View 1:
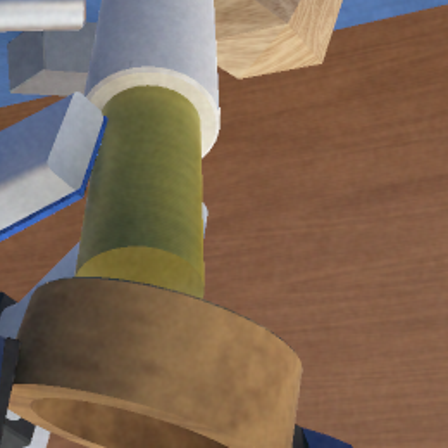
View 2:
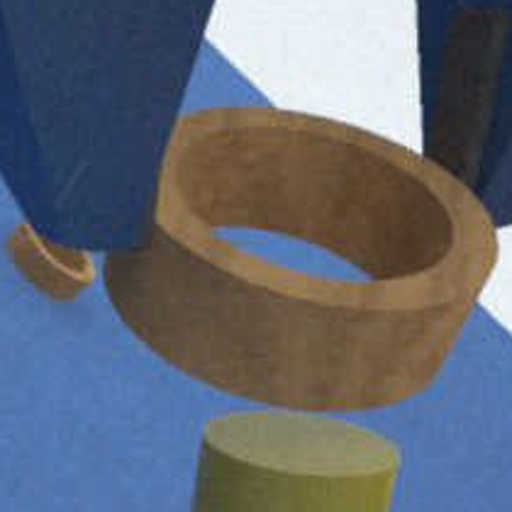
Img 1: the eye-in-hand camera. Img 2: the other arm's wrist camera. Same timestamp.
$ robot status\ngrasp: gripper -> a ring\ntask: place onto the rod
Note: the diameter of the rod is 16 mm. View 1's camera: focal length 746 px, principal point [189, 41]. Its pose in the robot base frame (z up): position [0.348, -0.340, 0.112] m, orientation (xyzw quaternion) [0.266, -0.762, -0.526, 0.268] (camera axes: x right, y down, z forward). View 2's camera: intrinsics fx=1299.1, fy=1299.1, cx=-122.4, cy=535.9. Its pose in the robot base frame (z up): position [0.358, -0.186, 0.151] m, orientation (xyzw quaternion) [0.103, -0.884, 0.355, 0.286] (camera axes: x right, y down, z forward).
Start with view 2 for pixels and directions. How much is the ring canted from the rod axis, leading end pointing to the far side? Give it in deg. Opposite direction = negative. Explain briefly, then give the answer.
If it were straight, the ring would be seen about 77° from end-on
It's seen about 58° from end-on
Its rear end leans 77 - 58 = 19° to the near side, so its leading end points to the far side
So: 19

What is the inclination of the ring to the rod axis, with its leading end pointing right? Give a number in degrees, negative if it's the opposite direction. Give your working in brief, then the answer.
Leading end at [271, 300]
10 mm back along its center line: [312, 198]
If it were straight, that would be at [291, 181]
The difference has a component of 24.0 px right
At about 12.83 px/mm, that's 24.0 / 12.83 = 1.9 mm
Its rear end leans asin(1.9 / 10) = 11° that way, so its leading end points left
So: -11

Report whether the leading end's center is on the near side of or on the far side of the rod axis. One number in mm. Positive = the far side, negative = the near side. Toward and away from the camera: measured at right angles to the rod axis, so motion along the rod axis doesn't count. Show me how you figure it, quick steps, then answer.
View 2: leading end at [271, 300], rod at [299, 441]
View 1: leading end at [164, 336], rod at [138, 290]
Let g be the gap along the axis, d the offset away from view 2's camera, and s the offset to the right in view 2
s ≈ -4.1 mm
In view 2 it looks 11.4 mm out along the axis: 0.95 g + 0.32 d + 0.01 s = 11.4
In view 1 it looks 3.0 mm across the axis (right is positive): 0.9 d + 0.44 s = 3.0
Solving: g = 10.2 mm, d = 5.3 mm
So: 5.3

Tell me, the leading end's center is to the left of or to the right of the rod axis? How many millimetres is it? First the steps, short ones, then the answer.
Leading end at [271, 300], rod at [299, 441]
Gap along the axis ≈ 10.3 mm
Pushed straight on, it lands at [253, 415]
Its miss has a component of 49.8 px left
Scale that way ≈ 12.04 px/mm
Offset = 49.8 / 12.04 = 4.1 mm
So: 4.1 mm left
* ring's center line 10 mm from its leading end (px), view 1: [138, 437]
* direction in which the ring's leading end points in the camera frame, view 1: [0.23, -0.76, 0.61]
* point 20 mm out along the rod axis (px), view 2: [342, 199]
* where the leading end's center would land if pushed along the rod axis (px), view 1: [166, 258]

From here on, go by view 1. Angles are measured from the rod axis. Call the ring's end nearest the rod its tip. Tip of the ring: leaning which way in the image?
Right

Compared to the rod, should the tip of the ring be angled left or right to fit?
Left.
